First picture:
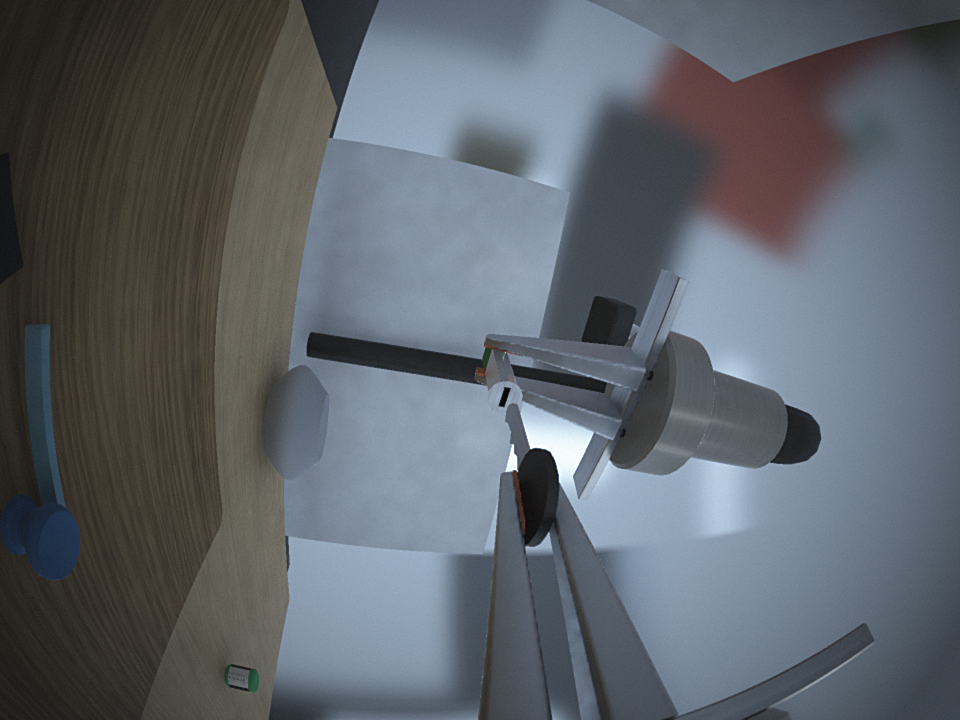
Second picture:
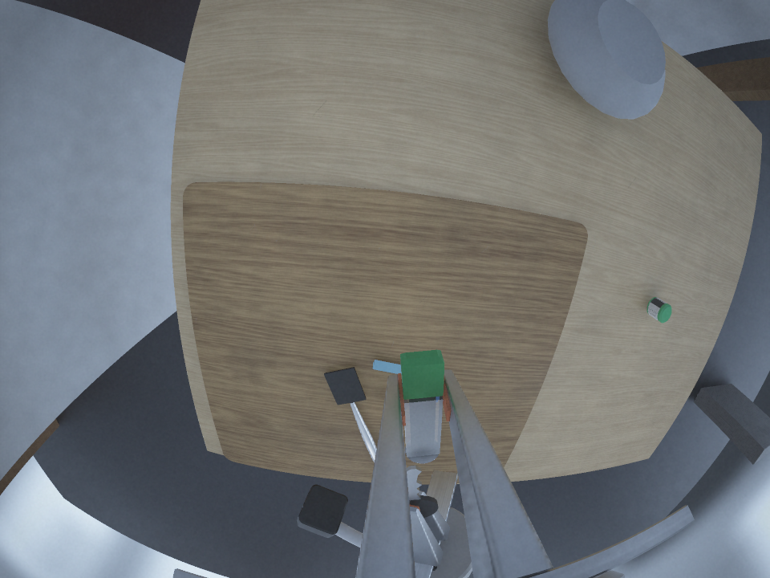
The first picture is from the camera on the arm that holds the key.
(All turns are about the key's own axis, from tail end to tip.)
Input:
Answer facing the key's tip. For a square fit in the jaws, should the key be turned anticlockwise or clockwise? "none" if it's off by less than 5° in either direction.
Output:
clockwise
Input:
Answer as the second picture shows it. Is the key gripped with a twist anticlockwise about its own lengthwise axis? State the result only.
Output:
yes
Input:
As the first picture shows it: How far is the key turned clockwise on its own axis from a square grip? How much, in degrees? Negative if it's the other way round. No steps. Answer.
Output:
+21
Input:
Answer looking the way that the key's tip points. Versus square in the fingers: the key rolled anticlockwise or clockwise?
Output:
clockwise
